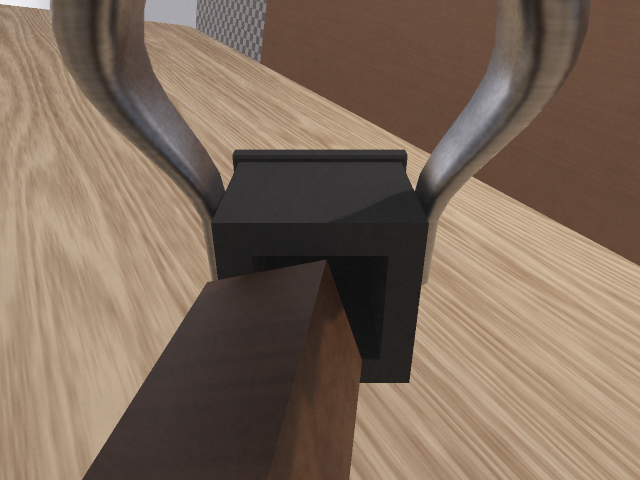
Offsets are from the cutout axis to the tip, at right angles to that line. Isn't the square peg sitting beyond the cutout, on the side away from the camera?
No

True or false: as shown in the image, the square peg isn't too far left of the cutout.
False

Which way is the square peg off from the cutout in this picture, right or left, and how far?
Left, 6.2 mm

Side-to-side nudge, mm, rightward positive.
6.2 mm

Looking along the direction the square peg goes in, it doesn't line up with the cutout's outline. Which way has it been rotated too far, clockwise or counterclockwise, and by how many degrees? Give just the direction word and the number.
counterclockwise 18

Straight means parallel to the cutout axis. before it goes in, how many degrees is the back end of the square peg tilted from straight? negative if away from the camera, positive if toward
-2°

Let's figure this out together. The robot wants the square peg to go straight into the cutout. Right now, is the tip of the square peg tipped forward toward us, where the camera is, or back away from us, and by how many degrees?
Forward toward us, 2 degrees.

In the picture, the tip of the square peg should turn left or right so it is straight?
left

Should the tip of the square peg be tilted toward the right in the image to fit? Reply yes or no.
no

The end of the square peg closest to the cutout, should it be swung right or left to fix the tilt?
It should be swung left.
